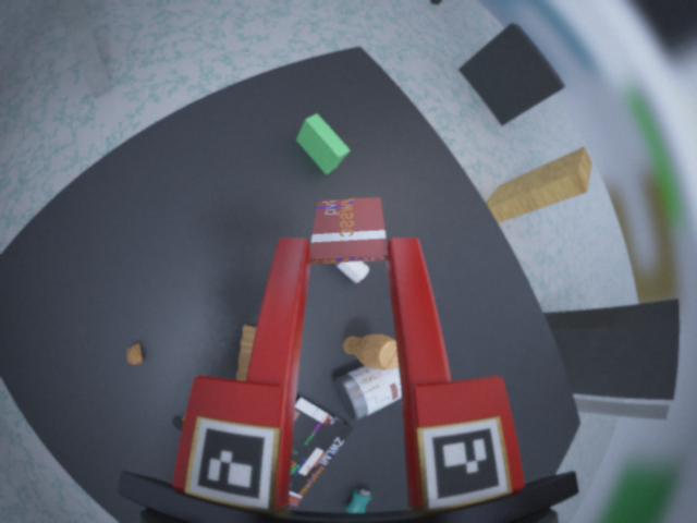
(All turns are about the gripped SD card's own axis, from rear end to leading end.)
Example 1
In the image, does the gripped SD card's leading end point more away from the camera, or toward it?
Away
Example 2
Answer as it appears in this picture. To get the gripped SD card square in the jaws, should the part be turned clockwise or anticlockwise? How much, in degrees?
Clockwise, 5°
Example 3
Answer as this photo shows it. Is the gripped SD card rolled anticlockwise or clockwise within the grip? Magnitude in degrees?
Anticlockwise, 5°
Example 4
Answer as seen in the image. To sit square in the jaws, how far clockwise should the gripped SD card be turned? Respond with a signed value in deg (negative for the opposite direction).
+5
